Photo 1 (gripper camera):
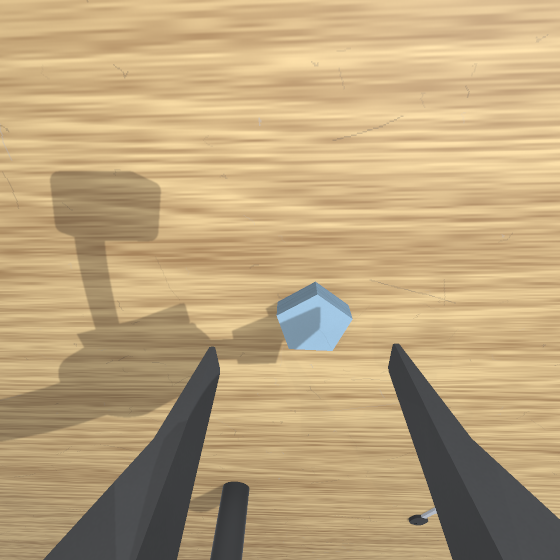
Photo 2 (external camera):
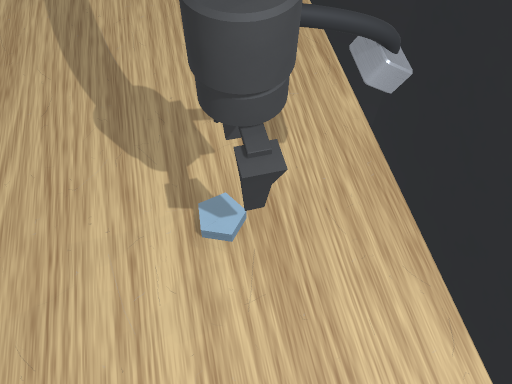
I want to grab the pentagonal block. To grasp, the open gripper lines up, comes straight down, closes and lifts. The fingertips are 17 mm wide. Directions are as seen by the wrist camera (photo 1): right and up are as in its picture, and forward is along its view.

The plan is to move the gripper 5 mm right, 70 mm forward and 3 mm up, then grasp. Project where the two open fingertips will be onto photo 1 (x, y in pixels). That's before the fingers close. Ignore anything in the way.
(247, 326) and (358, 324)

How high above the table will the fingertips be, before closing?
4 mm

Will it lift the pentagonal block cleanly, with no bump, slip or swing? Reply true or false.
true
